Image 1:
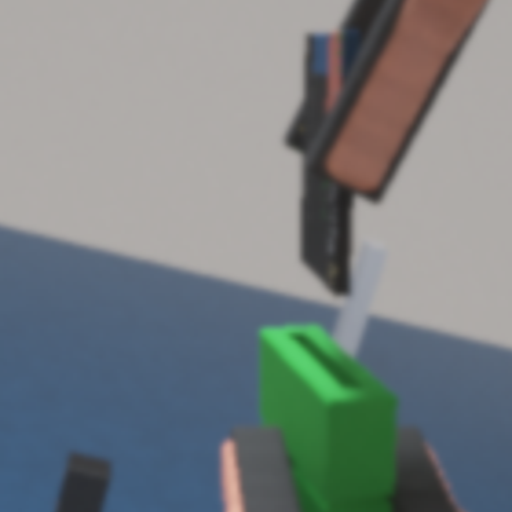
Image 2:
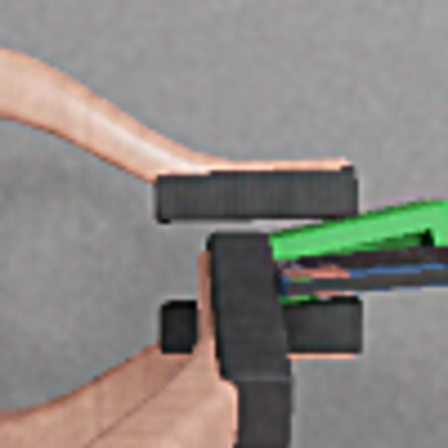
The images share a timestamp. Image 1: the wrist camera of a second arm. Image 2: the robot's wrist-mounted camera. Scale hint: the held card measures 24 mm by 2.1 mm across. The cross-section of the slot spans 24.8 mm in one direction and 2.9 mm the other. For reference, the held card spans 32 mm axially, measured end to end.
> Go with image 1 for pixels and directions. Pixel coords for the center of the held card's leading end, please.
x=322, y=277
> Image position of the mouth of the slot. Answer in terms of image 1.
x=322, y=358
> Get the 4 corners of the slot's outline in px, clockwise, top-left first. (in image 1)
x=286, y=333, x=304, y=332, x=365, y=388, x=343, y=389
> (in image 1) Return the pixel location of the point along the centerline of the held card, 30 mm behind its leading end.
x=329, y=48
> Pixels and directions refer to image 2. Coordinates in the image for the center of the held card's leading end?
x=353, y=259
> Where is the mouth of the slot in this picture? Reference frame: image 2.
x=345, y=257
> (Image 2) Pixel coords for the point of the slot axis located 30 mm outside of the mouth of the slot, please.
x=370, y=271
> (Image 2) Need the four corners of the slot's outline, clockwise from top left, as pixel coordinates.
x=254, y=265, x=431, y=228, x=436, y=248, x=259, y=286
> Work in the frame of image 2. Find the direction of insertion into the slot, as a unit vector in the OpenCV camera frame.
[0.06, 0.04, 1.00]
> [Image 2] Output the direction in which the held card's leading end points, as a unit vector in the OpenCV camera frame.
[0.01, 0.03, 1.00]
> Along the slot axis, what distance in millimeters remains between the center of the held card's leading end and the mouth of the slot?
11.6 mm
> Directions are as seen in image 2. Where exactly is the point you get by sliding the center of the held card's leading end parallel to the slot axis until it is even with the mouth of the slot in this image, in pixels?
x=344, y=255
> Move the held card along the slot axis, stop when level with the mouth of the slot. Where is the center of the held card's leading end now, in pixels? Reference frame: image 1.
x=320, y=359
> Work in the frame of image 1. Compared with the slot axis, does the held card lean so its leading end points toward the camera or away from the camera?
toward
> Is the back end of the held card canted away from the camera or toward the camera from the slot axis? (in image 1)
away
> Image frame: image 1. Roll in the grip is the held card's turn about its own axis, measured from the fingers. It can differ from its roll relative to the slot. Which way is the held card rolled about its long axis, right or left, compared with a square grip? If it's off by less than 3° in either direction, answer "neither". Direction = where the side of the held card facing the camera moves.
right
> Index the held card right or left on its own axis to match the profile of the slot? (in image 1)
right
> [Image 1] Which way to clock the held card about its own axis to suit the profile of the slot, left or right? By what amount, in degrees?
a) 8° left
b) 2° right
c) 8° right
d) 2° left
c
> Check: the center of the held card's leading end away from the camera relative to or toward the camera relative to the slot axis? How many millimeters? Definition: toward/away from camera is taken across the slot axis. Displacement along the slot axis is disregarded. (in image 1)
toward, 0.1 mm
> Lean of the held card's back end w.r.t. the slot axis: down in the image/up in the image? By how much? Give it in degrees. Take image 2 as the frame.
down, 1°
